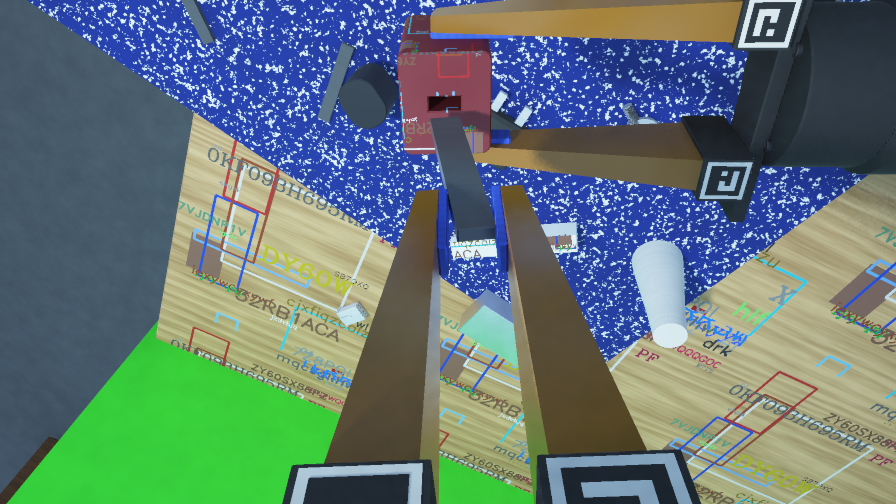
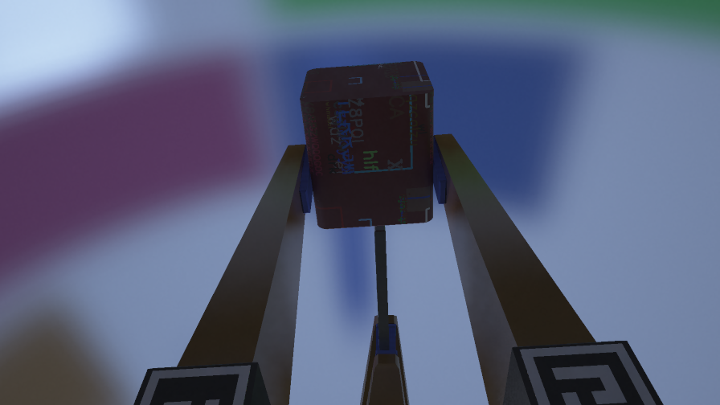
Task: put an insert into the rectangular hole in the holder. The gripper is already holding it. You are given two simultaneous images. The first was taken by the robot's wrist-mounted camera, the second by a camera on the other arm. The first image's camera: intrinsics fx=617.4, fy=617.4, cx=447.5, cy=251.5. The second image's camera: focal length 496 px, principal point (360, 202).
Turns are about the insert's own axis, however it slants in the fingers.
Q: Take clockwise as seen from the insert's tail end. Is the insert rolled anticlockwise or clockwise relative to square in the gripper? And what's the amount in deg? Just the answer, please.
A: Clockwise, 2 degrees
